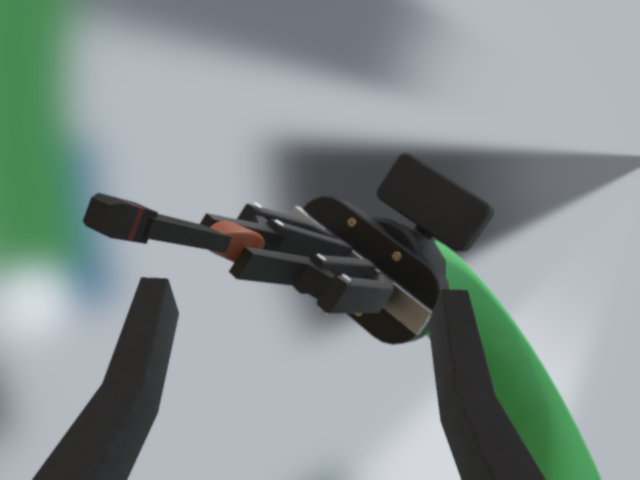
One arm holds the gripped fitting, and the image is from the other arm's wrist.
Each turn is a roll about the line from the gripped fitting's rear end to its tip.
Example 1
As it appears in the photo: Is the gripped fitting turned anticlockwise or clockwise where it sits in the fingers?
anticlockwise

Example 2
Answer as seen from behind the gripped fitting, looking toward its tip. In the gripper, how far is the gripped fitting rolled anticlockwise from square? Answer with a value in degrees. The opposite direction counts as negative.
-15

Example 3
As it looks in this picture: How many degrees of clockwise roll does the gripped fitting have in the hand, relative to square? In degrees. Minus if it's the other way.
-15
